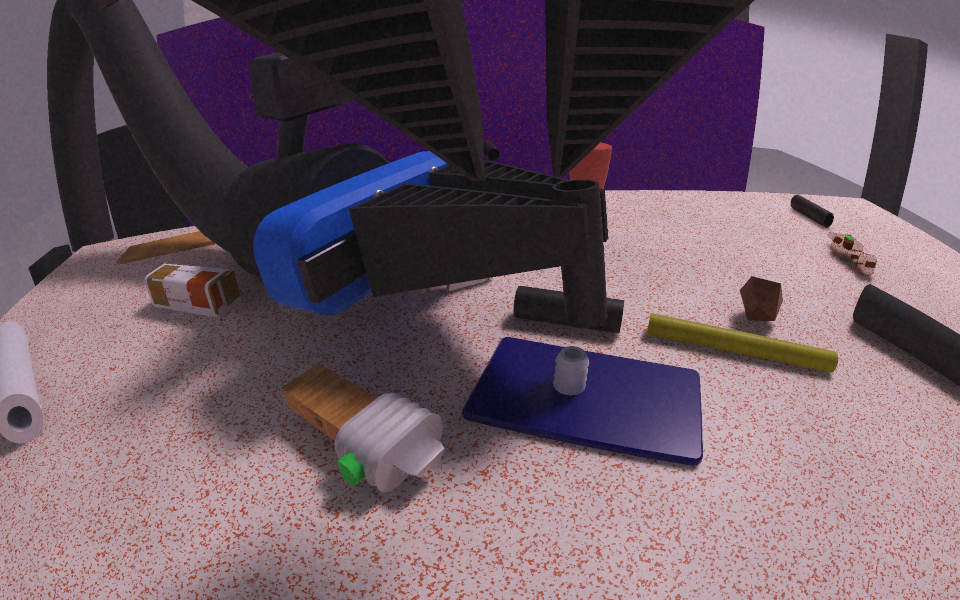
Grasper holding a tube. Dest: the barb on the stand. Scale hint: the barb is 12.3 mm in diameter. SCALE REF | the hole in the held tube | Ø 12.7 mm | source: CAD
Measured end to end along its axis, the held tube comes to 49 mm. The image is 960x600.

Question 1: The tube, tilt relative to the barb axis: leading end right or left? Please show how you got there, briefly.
Leading end at (586, 318)
30 mm back along its center line: (580, 239)
If it were straight, that would be at (595, 240)
The difference has a component of 14.3 px left
At about 3.01 px/mm, that's 14.3 / 3.01 = 4.8 mm
Its top leans asin(4.8 / 30) = 9° that way, so its leading end points right
Answer: Right

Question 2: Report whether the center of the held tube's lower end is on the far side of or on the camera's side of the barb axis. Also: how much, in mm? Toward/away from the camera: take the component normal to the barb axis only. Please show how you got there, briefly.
Leading end at (586, 318), barb at (573, 353)
Gap along the axis ≈ 10.0 mm
Pushed straight on, it lands at (583, 340)
Its miss has a component of 14.3 px away from the camera
Scale that way ≈ 1.59 px/mm
Offset = 14.3 / 1.59 = 9.0 mm
Answer: Far side, 9.0 mm

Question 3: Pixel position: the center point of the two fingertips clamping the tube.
(596, 224)

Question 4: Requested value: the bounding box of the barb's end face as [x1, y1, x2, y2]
[560, 346, 586, 362]

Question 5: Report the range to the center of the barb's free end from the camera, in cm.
16.6 cm

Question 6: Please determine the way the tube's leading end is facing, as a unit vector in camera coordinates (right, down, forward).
[0.17, 0.88, 0.45]

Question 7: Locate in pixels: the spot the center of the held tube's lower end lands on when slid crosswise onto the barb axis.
(576, 330)
